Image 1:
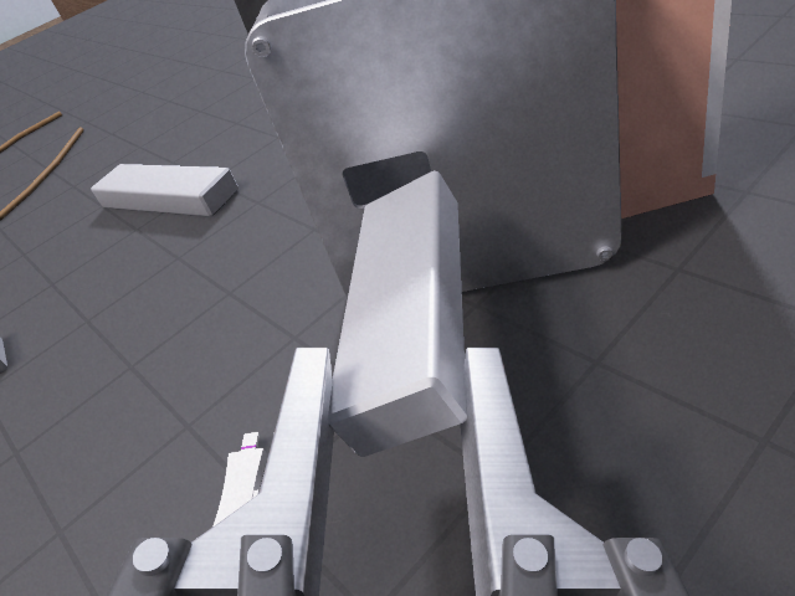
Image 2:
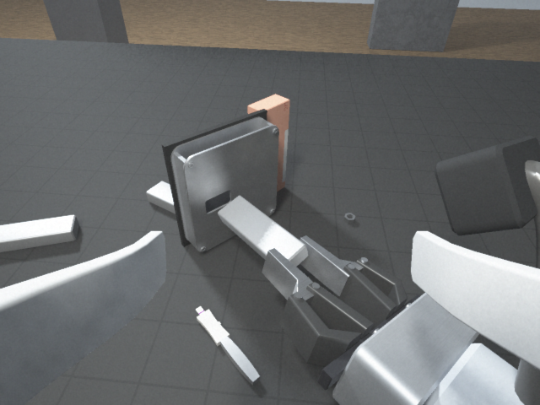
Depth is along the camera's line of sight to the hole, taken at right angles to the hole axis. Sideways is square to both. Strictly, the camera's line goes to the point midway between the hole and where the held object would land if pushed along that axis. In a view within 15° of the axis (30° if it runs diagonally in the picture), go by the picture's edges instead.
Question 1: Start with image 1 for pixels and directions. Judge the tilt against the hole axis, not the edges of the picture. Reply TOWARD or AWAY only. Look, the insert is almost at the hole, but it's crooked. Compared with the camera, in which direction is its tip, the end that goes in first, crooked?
AWAY
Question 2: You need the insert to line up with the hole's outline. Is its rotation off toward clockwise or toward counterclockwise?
It's off toward counterclockwise.
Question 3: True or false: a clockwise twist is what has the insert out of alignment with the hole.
False
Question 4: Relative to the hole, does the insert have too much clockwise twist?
No.
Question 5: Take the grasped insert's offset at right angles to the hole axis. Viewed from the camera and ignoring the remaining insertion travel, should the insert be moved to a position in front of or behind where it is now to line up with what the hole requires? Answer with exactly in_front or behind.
in_front
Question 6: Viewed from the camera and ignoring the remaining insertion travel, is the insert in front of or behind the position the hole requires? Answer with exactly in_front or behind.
behind
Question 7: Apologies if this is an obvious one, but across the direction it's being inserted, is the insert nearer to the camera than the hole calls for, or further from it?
further
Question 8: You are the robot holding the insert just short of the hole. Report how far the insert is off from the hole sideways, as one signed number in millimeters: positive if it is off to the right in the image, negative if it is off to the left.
+6.2 mm
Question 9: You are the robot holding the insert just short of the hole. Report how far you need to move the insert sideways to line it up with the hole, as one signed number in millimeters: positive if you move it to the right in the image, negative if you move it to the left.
-6.2 mm
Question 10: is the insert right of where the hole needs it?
yes
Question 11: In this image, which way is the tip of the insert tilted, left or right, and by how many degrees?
Right, 2.9 degrees
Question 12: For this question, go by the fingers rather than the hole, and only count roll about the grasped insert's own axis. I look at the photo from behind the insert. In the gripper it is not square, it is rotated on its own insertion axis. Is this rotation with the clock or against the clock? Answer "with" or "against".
against
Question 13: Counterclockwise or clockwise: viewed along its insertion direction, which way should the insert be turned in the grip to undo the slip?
It should be turned clockwise in the grip.
